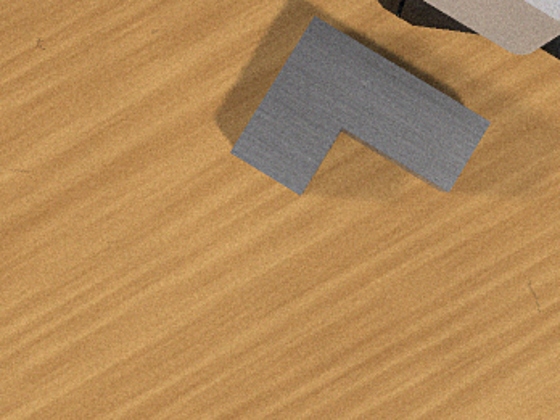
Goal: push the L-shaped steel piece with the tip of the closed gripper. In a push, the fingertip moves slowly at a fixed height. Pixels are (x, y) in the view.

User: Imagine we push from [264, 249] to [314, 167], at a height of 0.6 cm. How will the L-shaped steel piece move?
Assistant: It slides along with almost no turn.
